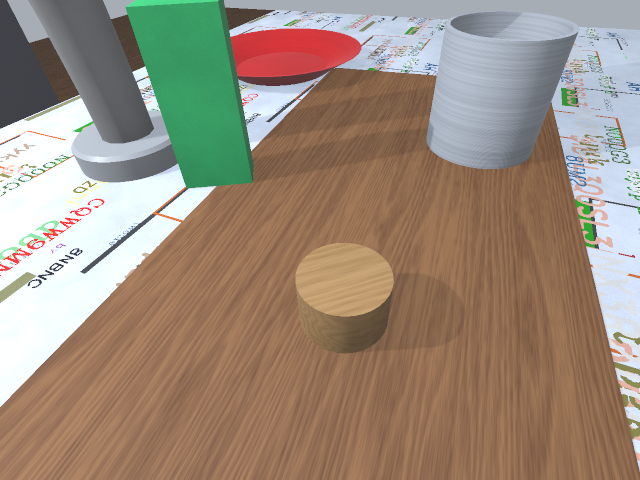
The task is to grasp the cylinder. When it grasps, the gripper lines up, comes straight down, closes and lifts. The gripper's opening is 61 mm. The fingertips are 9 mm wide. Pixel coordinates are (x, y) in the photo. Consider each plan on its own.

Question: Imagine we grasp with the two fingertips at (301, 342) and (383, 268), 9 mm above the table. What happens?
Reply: It's held firmly, and lifts cleanly.

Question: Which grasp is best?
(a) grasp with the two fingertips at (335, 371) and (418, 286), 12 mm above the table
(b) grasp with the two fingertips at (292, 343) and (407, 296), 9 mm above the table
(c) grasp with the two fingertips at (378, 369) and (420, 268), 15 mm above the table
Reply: (b)

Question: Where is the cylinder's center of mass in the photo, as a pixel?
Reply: (343, 295)
